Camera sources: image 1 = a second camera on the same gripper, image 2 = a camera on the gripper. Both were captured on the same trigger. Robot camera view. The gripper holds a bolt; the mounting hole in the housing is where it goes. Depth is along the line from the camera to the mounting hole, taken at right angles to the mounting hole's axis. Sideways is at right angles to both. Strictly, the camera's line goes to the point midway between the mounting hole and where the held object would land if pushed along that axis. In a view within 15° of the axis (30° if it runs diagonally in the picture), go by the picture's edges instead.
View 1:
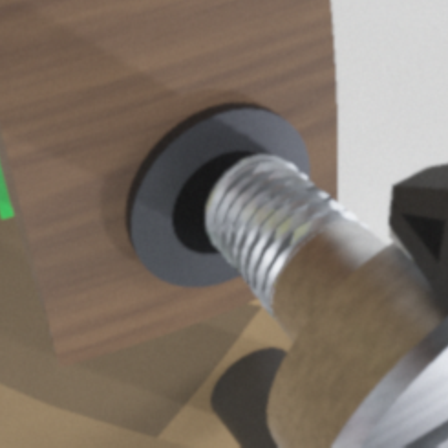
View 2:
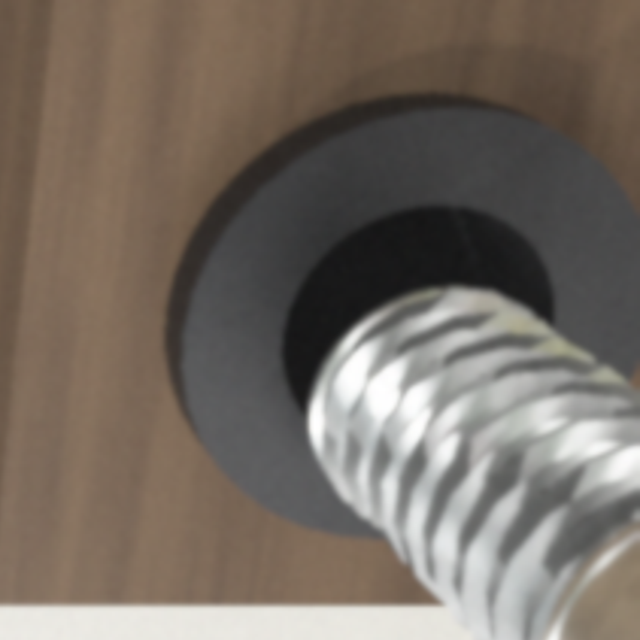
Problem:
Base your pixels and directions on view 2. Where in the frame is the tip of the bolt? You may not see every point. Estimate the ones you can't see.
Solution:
(425, 396)
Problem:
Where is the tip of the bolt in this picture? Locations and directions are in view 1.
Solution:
(250, 202)
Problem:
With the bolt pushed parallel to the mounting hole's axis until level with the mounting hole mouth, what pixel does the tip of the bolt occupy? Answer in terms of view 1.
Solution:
(245, 196)
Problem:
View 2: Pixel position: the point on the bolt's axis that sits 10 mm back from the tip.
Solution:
(537, 495)
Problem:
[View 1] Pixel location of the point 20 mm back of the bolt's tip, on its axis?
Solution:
(320, 273)
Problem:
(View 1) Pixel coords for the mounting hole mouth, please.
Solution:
(225, 204)
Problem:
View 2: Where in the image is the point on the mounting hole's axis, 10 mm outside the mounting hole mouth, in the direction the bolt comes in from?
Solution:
(522, 423)
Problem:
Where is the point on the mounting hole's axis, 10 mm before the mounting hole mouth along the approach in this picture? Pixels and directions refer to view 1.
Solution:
(255, 239)
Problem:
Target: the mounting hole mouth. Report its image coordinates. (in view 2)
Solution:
(418, 333)
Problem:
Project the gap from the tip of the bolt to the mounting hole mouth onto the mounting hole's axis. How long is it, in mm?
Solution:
1.7 mm
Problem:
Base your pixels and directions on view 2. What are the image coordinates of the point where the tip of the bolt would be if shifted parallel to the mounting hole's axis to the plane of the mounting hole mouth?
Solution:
(409, 381)
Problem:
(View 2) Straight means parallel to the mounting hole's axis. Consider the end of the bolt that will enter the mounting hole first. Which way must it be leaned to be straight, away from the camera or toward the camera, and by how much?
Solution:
Away from the camera, 2°
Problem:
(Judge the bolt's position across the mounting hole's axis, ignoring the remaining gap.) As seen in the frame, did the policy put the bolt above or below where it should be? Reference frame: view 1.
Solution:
Above
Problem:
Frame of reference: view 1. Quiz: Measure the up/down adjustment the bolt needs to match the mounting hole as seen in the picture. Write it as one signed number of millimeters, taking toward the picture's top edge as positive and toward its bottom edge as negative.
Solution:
-2.9 mm
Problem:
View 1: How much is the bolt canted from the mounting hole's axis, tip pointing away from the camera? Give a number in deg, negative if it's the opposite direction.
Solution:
2
